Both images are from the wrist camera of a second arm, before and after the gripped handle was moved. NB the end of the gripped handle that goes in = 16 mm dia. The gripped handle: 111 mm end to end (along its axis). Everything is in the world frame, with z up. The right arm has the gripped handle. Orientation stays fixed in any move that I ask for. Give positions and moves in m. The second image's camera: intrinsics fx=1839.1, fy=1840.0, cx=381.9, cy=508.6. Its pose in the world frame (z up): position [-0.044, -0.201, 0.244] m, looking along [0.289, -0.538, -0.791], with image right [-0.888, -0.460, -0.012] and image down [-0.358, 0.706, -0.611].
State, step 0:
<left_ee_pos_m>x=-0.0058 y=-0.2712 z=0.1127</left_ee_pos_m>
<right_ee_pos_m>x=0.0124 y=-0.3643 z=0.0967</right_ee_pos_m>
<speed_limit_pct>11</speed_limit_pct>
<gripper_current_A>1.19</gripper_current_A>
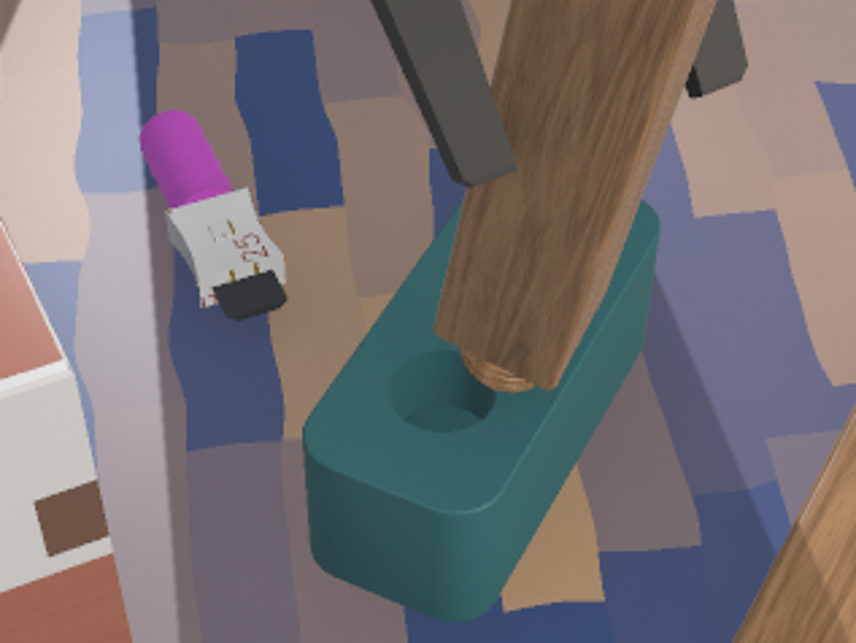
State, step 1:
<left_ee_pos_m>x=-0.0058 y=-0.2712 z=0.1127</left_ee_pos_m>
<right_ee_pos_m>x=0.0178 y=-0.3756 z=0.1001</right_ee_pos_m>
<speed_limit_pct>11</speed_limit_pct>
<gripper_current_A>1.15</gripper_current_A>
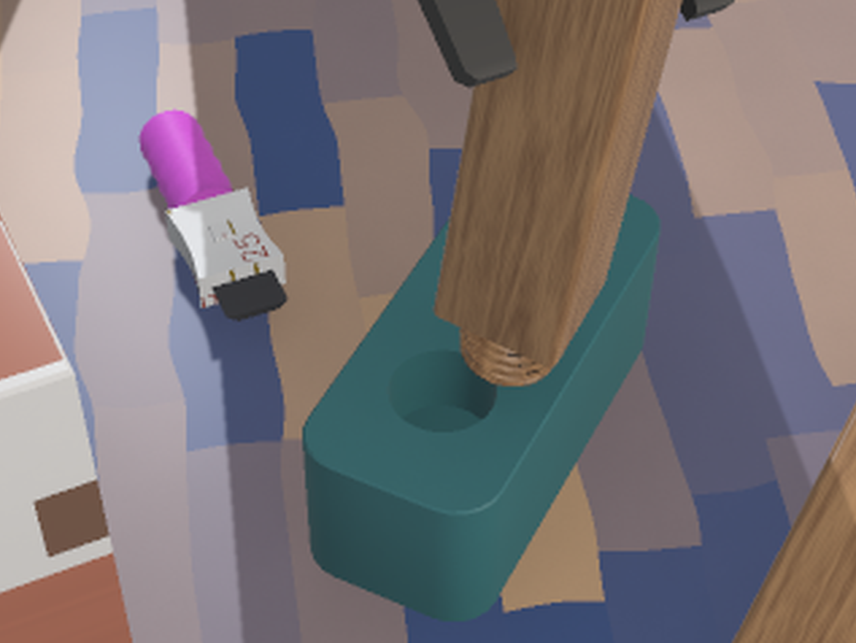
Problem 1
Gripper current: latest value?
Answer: 1.15 A
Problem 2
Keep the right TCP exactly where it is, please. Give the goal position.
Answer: x=0.0178 y=-0.3756 z=0.1001
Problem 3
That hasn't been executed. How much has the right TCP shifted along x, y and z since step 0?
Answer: x=0.0054 y=-0.0113 z=0.0034
